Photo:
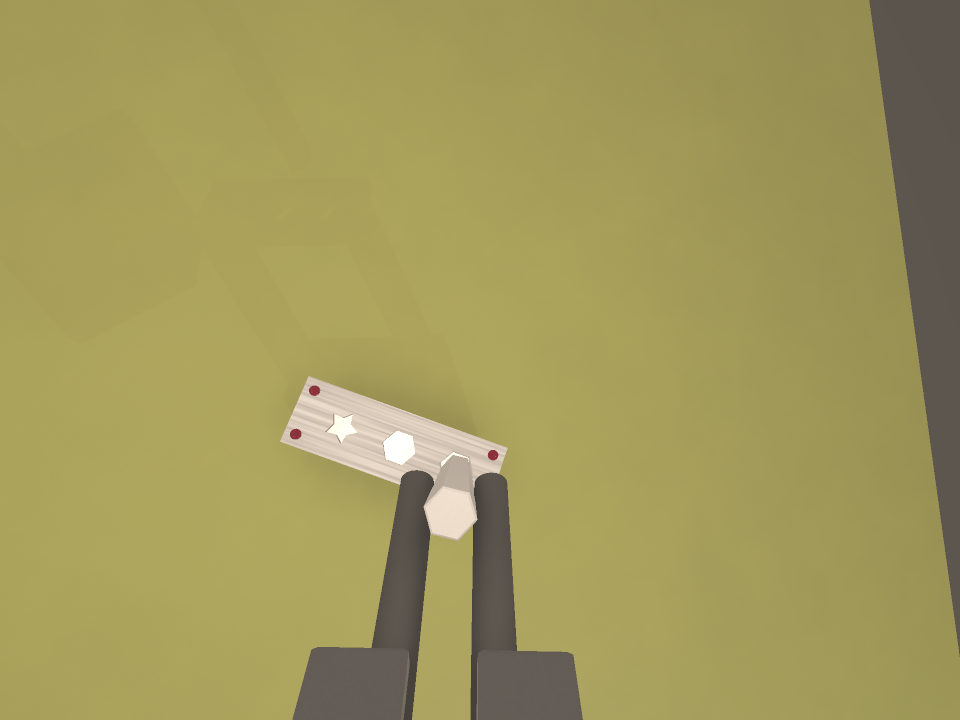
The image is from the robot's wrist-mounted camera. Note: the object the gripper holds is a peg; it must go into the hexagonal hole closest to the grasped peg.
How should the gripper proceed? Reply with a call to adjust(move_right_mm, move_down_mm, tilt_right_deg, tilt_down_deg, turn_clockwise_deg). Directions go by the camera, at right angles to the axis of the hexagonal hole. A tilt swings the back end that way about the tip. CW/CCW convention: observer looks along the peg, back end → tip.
adjust(-0.3, -0.2, 2, -5, 6)
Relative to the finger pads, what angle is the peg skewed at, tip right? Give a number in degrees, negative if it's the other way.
0
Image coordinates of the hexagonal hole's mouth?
(456, 468)
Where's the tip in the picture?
(457, 469)
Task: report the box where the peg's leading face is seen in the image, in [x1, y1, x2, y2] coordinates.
[443, 456, 470, 482]
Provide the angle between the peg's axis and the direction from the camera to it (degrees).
6
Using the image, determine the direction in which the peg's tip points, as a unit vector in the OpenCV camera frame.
[-0.04, 0.11, 0.99]
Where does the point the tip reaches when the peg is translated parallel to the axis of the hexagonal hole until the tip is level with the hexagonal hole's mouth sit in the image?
(456, 468)
